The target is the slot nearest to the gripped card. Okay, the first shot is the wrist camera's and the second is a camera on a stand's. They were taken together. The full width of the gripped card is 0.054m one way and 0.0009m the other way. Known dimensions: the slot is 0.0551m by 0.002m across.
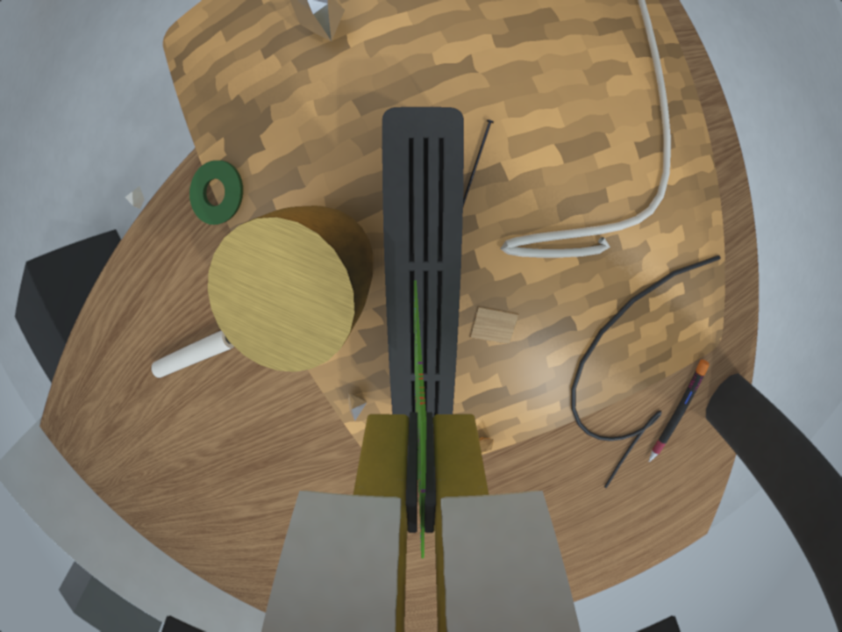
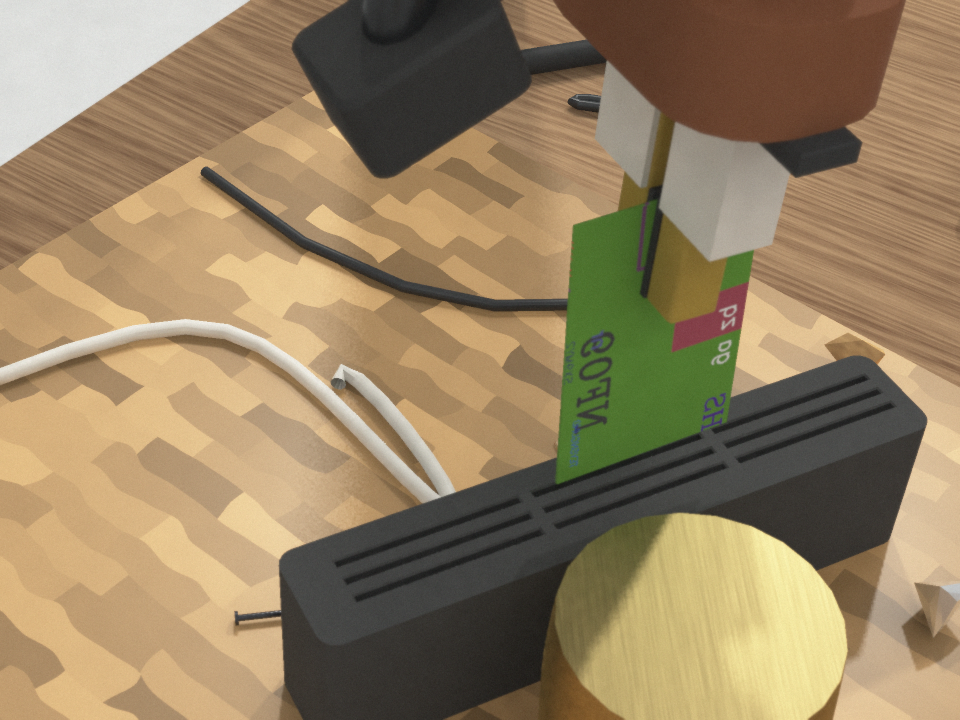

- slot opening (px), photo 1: (412, 326)
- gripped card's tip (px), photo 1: (415, 339)
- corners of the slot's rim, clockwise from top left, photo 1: (409, 271), (413, 271), (414, 373), (410, 373)
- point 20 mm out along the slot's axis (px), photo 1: (411, 346)
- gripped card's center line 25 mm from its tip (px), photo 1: (416, 369)
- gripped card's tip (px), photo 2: (642, 452)
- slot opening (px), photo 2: (642, 494)
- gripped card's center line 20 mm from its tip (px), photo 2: (648, 398)
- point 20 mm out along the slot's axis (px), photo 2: (650, 444)
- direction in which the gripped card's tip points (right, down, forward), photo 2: [-0.02, 0.75, 0.67]
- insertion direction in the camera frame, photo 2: [-0.05, 0.73, 0.68]
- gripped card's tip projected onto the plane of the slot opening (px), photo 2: (636, 490)
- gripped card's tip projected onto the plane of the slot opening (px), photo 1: (416, 324)
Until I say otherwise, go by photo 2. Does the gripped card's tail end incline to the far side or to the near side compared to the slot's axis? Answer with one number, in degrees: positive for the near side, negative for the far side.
-1
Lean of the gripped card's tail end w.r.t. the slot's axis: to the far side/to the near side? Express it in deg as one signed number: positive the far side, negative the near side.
+1
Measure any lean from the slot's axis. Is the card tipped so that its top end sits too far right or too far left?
left
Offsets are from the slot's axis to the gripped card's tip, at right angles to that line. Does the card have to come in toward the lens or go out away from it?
in
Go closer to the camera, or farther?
Closer.
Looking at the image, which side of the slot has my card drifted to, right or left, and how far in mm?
Left, 1.8 mm
